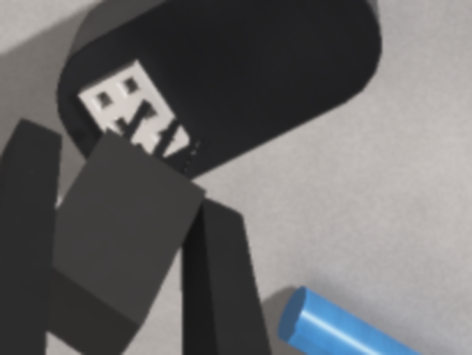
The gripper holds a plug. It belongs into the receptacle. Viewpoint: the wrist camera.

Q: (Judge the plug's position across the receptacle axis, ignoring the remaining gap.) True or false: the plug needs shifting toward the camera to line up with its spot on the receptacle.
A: False
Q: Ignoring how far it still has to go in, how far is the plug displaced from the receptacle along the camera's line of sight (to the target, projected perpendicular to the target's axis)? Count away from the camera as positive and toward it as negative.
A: -5 mm
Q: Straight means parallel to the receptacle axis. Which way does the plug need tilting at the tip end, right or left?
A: Left
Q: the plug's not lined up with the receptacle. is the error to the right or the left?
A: to the right
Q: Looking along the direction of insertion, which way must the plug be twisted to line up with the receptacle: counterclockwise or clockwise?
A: clockwise
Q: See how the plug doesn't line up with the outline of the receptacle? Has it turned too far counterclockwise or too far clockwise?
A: counterclockwise
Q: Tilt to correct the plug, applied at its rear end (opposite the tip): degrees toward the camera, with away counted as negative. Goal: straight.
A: 12°
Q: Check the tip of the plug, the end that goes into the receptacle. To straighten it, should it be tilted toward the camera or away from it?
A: Away from it
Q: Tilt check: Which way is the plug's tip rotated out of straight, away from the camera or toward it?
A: The tip is rotated 12° toward the camera.
